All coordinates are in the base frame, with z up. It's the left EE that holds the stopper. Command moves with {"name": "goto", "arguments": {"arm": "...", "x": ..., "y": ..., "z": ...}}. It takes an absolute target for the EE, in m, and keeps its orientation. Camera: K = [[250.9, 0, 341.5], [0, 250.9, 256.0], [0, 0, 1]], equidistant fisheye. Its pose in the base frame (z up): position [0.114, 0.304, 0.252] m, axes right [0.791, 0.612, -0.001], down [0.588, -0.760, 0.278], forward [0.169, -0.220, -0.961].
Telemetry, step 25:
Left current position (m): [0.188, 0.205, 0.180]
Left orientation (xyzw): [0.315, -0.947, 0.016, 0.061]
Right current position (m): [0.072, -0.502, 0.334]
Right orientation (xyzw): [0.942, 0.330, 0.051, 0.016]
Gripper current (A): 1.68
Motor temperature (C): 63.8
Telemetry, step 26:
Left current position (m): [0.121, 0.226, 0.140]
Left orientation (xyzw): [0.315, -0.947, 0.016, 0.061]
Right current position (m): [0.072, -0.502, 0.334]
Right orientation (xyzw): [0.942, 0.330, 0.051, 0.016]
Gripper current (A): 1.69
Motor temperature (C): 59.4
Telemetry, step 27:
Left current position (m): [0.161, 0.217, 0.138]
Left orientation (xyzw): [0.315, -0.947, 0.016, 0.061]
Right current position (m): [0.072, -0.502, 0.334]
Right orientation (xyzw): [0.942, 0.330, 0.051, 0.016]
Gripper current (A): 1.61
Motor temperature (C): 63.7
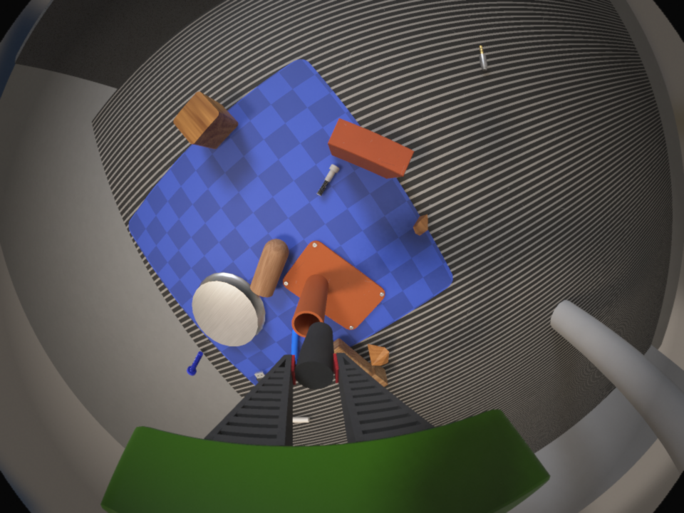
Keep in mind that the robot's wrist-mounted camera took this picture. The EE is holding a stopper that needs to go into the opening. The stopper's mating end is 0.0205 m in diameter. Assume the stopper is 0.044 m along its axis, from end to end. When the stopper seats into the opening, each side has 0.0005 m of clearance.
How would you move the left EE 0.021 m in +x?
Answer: {"name": "goto", "arguments": {"arm": "left", "x": 0.182, "y": 0.217, "z": 0.138}}
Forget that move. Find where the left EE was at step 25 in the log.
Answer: [0.188, 0.205, 0.180]
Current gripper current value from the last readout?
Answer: 1.61 A
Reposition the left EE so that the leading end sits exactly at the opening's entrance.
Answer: {"name": "goto", "arguments": {"arm": "left", "x": 0.156, "y": 0.204, "z": 0.116}}
